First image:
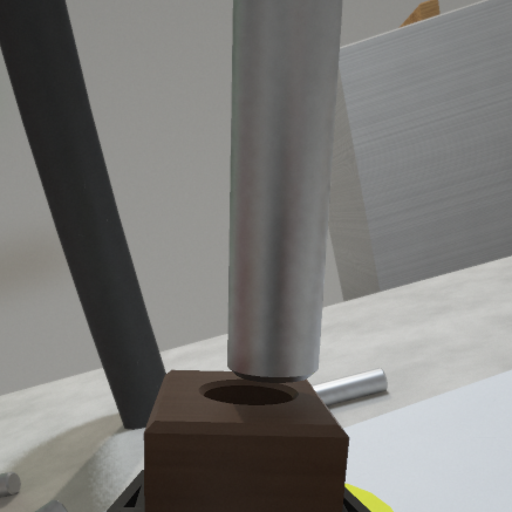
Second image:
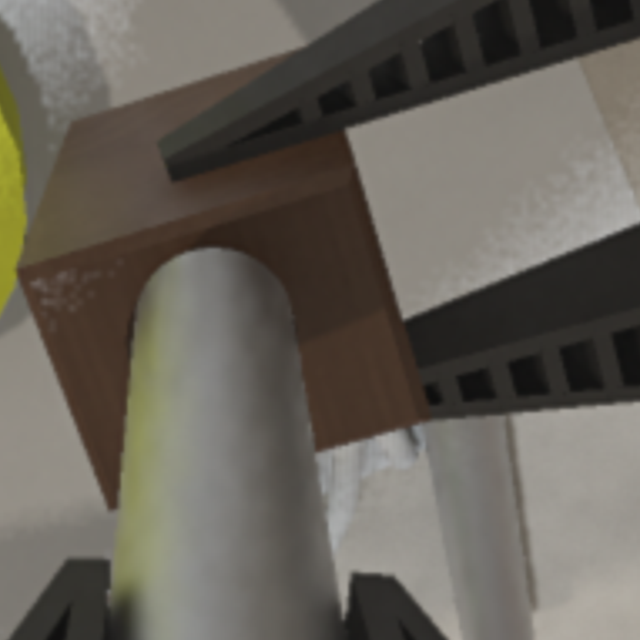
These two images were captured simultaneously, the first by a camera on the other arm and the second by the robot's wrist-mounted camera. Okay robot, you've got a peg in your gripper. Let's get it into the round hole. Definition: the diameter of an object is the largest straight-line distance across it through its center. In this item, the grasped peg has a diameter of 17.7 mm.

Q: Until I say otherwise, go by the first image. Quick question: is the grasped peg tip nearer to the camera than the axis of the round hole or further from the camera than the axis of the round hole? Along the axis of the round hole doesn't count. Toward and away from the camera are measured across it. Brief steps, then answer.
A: The first image: tip at [272, 373], round hole at [248, 391]
The second image: tip at [213, 317], round hole at [211, 342]
Let g be the gap along the axis, d the offset away from the first image's camera, and s the offset to the right in the first image
s ≈ 4.5 mm
In the first image it looks 3.7 mm out along the axis: 0.97 g + 0.26 d - 0.01 s = 3.7
In the second image it looks 0.2 mm across the axis (right is positive): -0.97 d - 0.22 s = 0.2
Solving: g = 4.2 mm, d = -1.2 mm
So: Nearer
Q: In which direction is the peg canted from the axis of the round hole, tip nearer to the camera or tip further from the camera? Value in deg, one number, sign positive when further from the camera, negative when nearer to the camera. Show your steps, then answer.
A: Tip at [272, 373]
50 mm back along its center line: [283, 86]
If it were straight, that would be at [288, 87]
The difference has a component of 1.3 px nearer to the camera
At about 1.74 px/mm, that's 1.3 / 1.74 = 0.7 mm
Its back end leans asin(0.7 / 50) = 1° that way, so its tip points further from the camera
So: 1
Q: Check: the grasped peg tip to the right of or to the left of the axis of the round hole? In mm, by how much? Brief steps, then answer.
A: Tip at [272, 373], round hole at [248, 391]
Gap along the axis ≈ 4.1 mm
Pushed straight in, it lands at [271, 393]
Its miss has a component of 22.8 px to the right
Scale that way ≈ 5.03 px/mm
Offset = 22.8 / 5.03 = 4.5 mm
So: Right, 4.5 mm
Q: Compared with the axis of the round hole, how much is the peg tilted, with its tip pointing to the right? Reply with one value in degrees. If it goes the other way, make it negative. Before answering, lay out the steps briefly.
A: Tip at [272, 373]
50 mm back along its center line: [283, 86]
If it were straight, that would be at [288, 87]
The difference has a component of 4.6 px to the left
At about 5.92 px/mm, that's 4.6 / 5.92 = 0.8 mm
Its back end leans asin(0.8 / 50) = 1° that way, so its tip points to the right
So: 1
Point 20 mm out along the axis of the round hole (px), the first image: [252, 289]
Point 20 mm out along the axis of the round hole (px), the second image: [210, 413]
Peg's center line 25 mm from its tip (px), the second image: [217, 412]
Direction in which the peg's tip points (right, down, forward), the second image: [0.01, -0.38, 0.93]
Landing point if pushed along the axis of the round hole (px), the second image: [213, 305]
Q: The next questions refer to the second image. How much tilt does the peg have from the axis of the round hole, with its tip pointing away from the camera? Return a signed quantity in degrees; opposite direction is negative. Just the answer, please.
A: -1
